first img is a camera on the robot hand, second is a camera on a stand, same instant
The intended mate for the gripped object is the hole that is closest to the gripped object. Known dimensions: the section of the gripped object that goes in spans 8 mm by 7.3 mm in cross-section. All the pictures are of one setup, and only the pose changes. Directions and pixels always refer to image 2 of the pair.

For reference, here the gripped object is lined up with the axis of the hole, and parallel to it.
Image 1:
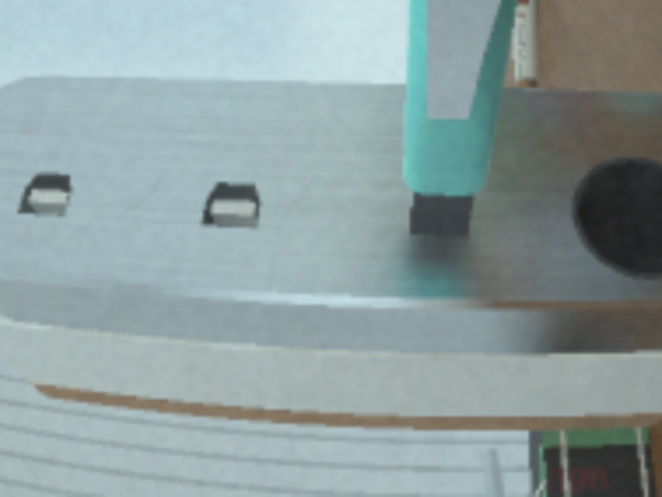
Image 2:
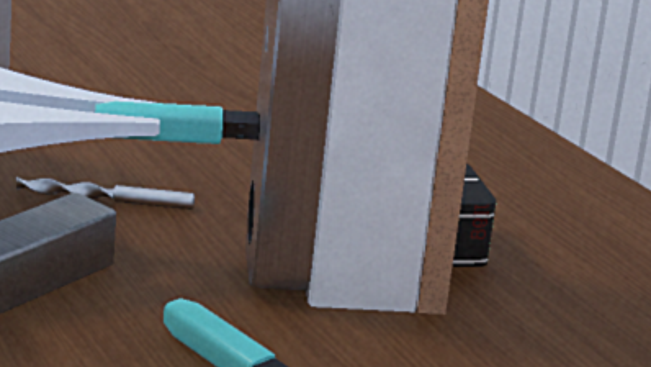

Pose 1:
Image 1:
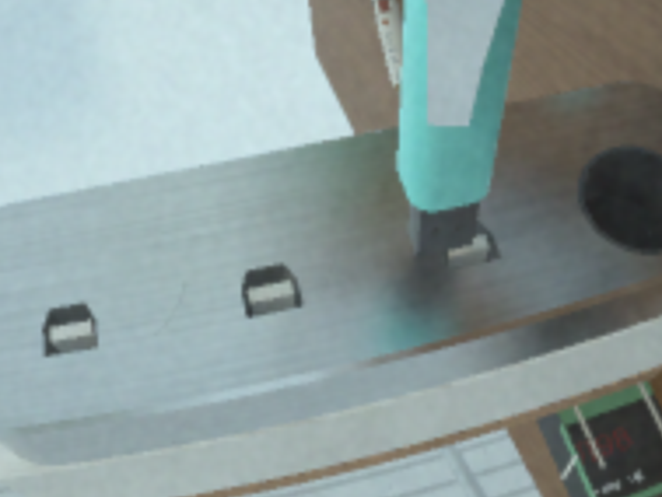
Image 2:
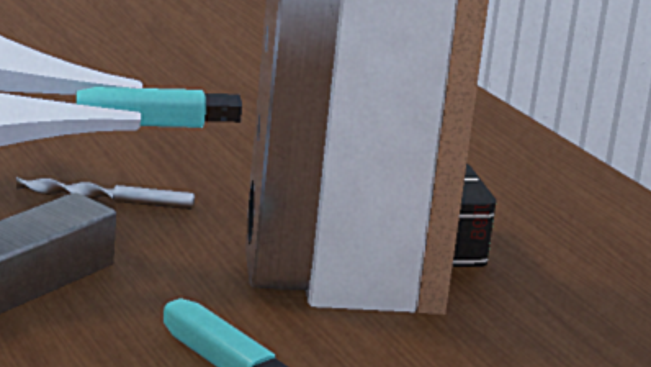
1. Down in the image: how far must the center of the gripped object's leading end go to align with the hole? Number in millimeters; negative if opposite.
5
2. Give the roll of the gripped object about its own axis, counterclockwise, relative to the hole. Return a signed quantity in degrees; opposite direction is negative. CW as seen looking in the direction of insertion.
-1
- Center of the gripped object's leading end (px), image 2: (240, 110)
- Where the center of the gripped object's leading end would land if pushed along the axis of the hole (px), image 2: (260, 111)

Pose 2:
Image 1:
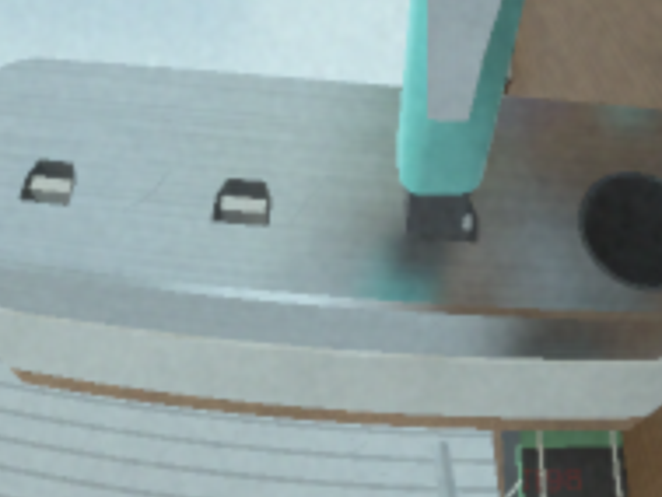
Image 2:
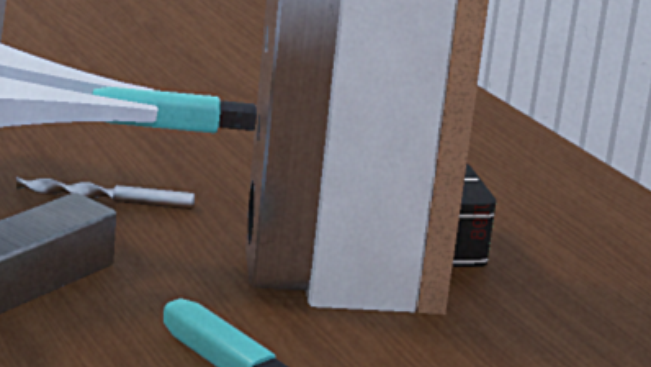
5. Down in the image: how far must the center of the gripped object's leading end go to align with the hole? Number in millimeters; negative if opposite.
3
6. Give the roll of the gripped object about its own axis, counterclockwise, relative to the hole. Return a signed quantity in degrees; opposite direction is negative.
6
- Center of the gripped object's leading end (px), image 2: (254, 118)
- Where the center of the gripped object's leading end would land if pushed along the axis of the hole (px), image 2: (259, 119)

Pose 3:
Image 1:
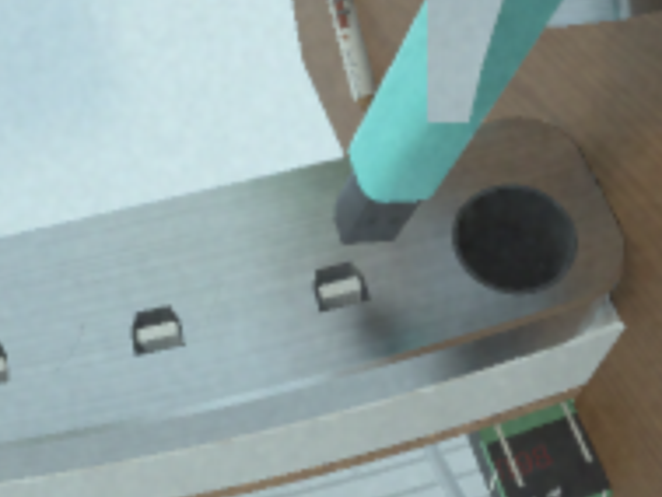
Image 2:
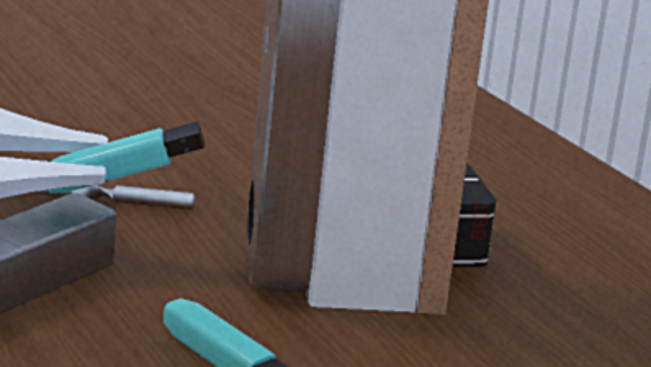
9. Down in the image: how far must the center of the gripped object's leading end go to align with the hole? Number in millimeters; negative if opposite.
-4
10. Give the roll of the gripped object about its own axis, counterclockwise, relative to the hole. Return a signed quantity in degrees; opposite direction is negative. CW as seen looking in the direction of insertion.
1
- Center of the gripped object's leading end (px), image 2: (201, 136)
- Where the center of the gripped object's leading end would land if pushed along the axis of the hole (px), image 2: (257, 139)
